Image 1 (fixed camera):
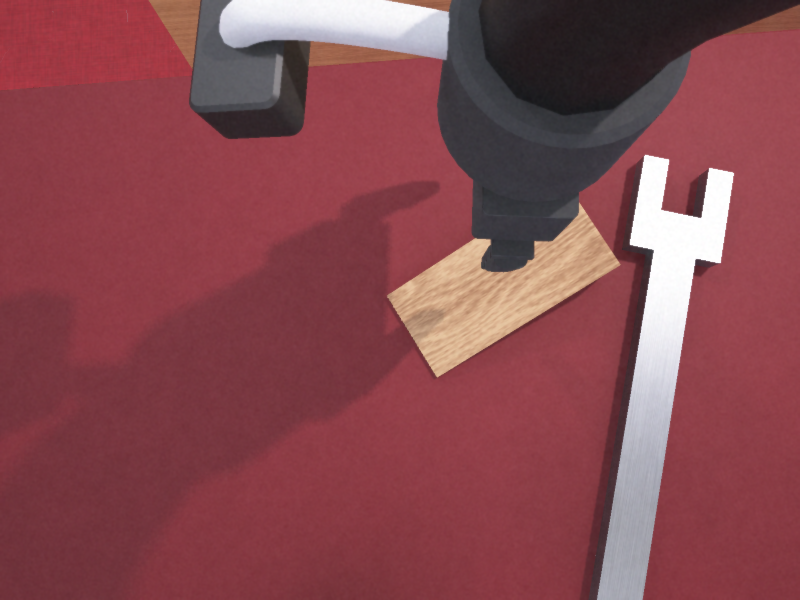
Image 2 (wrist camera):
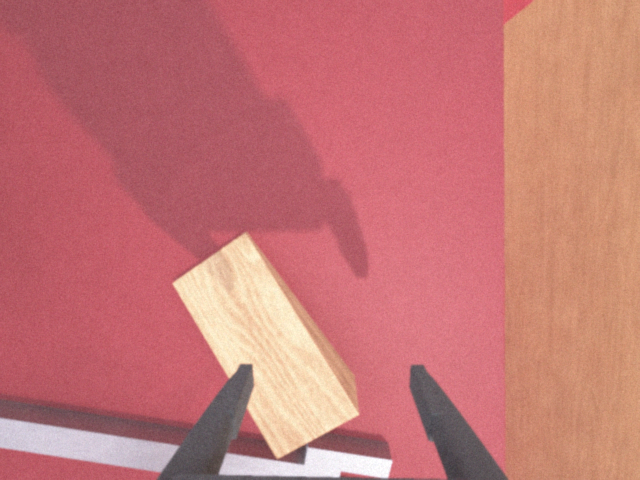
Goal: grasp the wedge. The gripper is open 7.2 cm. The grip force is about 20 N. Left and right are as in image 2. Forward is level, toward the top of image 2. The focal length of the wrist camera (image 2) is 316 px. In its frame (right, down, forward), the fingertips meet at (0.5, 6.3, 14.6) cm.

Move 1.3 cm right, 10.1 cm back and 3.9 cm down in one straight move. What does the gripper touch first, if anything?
The wedge

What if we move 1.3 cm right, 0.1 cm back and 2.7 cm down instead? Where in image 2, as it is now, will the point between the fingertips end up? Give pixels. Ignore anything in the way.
(354, 346)

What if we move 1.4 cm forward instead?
(331, 349)

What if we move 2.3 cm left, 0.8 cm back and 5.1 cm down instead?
(293, 332)

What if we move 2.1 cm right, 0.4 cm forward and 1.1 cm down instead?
(374, 355)
